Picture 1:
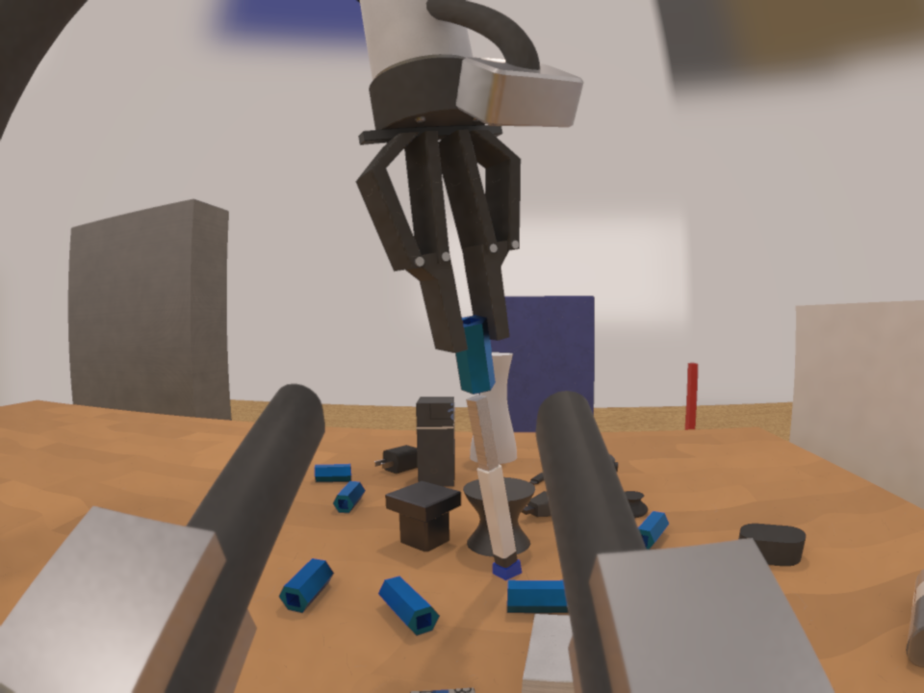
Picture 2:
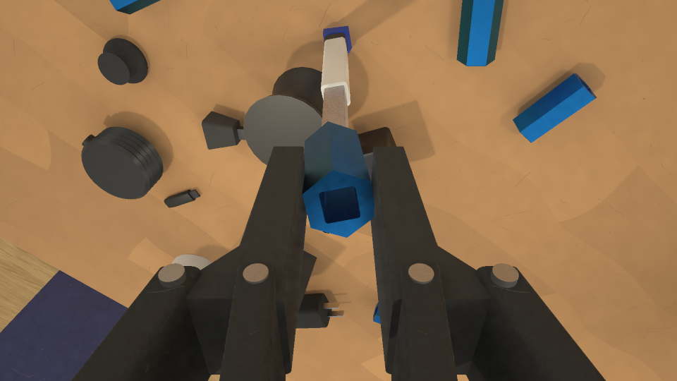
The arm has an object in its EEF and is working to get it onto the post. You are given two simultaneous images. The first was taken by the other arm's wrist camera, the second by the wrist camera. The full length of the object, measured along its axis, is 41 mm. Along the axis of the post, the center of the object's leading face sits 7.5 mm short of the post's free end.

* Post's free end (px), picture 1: (476, 397)
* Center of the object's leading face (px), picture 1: (478, 386)
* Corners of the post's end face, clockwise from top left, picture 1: (465, 399), (477, 394), (487, 396), (475, 401)
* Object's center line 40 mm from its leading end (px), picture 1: (469, 323)
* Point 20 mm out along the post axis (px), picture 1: (470, 366)
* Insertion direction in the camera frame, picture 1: [0.18, 0.97, 0.19]
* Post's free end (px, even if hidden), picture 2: (335, 148)
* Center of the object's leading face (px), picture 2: (333, 149)
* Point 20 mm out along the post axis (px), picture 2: (335, 178)
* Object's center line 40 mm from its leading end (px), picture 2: (339, 203)
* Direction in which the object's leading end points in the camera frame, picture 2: [-0.05, -0.45, 0.89]
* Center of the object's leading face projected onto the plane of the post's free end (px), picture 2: (333, 138)
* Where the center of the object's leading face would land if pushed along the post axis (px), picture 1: (480, 398)
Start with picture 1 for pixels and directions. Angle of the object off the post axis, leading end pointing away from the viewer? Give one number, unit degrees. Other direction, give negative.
10
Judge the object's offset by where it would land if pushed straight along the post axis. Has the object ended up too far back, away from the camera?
No
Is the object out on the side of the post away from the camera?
No
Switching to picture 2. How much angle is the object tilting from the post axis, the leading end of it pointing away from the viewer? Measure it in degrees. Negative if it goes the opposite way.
10
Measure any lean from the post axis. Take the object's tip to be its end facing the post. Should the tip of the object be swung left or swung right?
It should be swung right.
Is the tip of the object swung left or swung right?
It's swung left.
